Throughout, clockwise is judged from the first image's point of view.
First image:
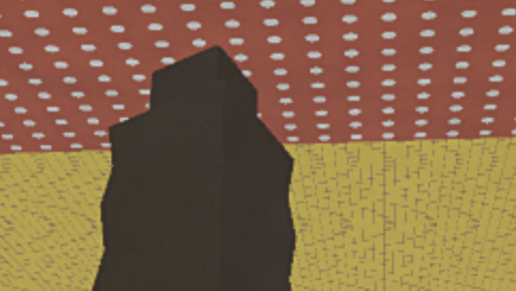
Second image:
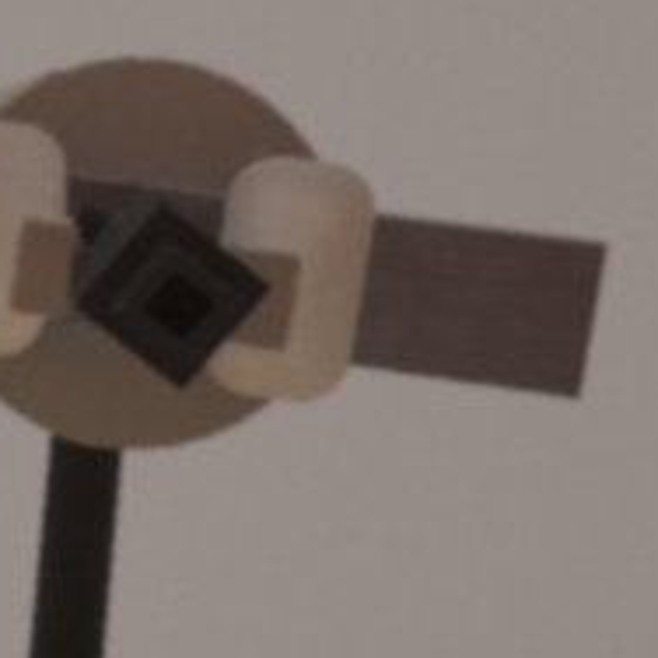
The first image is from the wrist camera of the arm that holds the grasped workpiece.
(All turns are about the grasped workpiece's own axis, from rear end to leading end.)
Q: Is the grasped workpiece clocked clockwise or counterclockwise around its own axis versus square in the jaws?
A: counterclockwise
